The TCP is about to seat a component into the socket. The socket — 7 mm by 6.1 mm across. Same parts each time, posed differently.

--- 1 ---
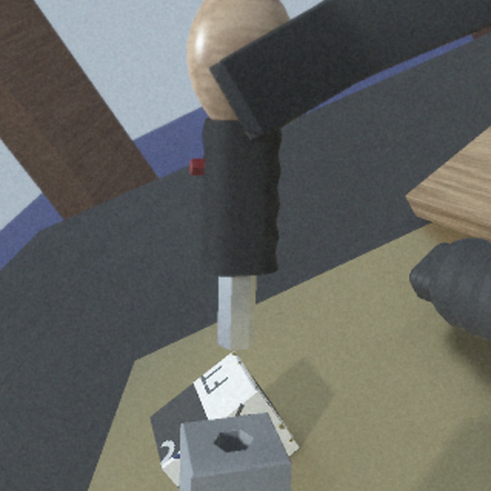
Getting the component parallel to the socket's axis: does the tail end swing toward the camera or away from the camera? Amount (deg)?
0°

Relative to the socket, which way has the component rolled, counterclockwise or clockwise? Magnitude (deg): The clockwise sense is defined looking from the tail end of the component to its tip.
0°

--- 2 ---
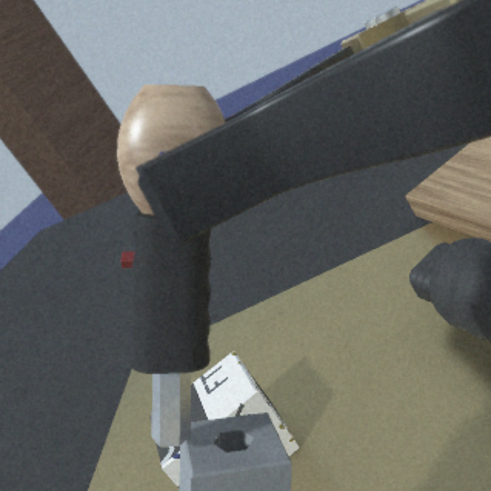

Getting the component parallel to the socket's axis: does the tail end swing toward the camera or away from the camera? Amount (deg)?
Toward, 3°

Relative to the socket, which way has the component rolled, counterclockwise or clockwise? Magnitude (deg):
Clockwise, 10°

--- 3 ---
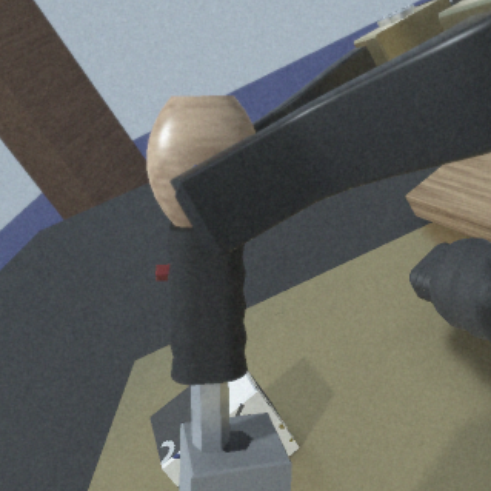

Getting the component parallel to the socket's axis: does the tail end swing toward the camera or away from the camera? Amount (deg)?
0°

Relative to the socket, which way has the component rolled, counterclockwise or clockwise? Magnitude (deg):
Clockwise, 8°

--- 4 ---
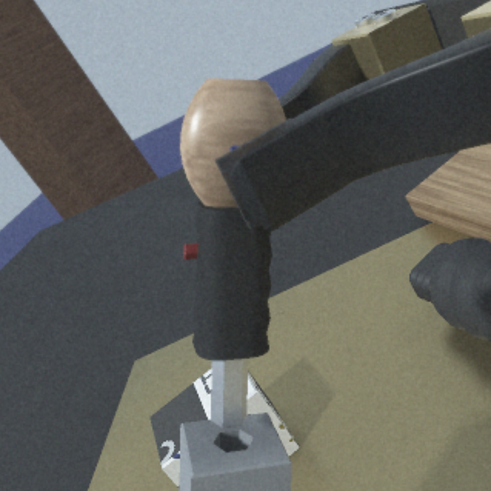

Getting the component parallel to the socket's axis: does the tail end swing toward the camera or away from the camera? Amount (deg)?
0°

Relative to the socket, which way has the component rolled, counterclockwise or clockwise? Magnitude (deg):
0°

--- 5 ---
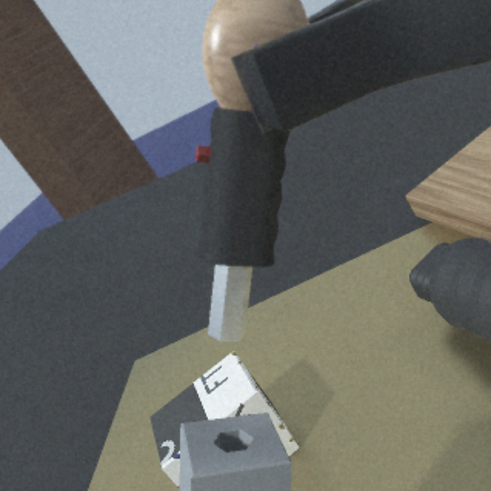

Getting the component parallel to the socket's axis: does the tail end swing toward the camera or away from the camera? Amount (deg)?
Toward, 1°

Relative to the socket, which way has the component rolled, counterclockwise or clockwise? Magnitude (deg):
0°

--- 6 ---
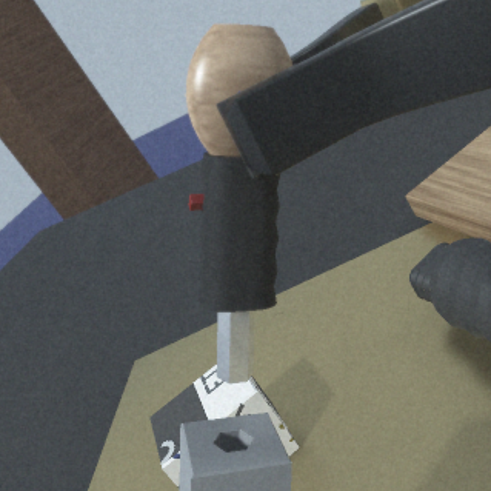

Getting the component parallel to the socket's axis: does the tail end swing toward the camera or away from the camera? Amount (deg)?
0°

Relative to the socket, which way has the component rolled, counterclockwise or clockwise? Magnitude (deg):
0°

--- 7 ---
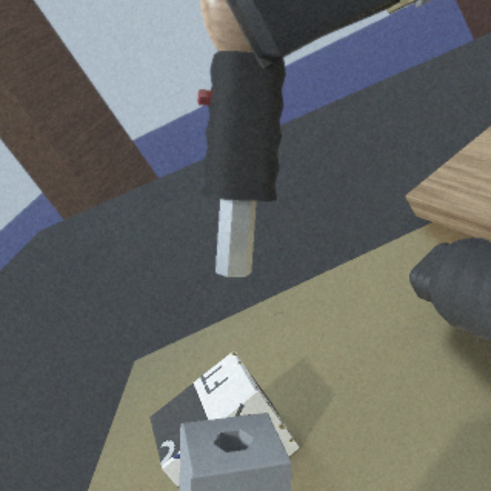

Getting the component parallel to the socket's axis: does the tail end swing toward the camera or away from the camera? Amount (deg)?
Toward, 4°

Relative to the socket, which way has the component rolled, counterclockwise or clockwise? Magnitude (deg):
0°
